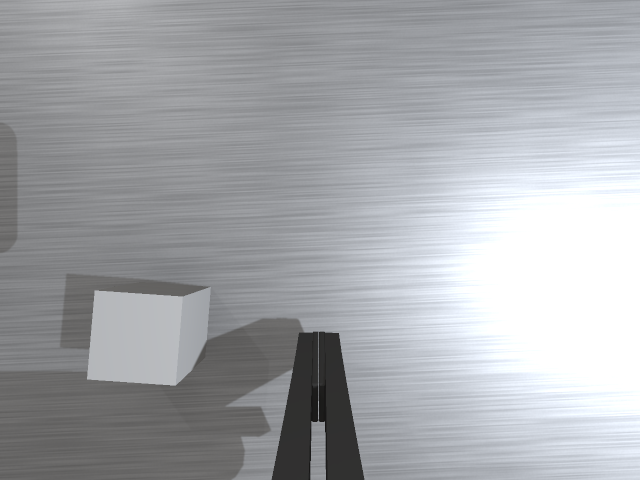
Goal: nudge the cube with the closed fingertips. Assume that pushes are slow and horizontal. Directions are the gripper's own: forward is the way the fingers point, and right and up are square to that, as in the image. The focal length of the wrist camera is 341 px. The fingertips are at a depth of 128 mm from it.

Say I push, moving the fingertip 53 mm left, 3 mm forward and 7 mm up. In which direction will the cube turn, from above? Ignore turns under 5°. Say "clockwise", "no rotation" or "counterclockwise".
no rotation
